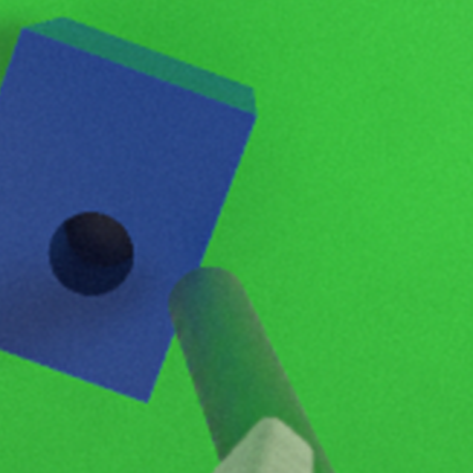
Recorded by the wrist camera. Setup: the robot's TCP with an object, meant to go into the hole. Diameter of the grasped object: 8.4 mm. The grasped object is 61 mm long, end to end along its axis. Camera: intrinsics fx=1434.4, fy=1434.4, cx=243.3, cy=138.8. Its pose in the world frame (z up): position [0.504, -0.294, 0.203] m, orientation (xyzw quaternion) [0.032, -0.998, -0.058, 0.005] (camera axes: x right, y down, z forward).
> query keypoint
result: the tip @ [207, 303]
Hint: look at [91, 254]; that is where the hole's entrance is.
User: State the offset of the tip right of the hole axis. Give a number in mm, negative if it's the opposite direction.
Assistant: 13.8
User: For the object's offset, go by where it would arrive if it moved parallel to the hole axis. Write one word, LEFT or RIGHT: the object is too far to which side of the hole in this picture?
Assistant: RIGHT
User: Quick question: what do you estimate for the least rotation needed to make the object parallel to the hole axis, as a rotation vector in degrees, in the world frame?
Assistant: [8, 11, 0]
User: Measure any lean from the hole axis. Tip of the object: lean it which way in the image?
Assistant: Right
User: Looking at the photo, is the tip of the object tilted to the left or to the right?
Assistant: To the left.
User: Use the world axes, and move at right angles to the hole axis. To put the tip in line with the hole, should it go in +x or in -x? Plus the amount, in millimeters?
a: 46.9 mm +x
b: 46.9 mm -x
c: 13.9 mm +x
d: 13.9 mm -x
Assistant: c
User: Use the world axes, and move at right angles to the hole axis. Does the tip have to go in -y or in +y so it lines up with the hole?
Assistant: -y
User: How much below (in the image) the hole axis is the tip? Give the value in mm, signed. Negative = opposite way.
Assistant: 2.2
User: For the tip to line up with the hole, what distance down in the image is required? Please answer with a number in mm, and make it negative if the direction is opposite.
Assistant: -2.2
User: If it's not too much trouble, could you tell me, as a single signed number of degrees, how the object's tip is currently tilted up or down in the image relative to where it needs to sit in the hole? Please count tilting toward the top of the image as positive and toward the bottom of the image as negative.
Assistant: +9°
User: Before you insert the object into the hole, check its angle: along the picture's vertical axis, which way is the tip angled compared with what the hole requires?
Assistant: Up
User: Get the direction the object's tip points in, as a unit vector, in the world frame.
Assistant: [0.19, -0.15, -0.97]
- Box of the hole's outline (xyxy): [48, 211, 134, 296]
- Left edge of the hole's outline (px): [48, 254]
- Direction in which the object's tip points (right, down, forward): [-0.18, -0.27, 0.95]
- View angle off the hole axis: 13 degrees
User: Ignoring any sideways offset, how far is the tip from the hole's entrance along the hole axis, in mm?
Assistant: Hard to tell from nearly end-on: roughly 13 to 31 mm. A side view would settle it.
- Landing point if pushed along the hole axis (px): [210, 272]
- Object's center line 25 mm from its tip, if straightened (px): [201, 368]
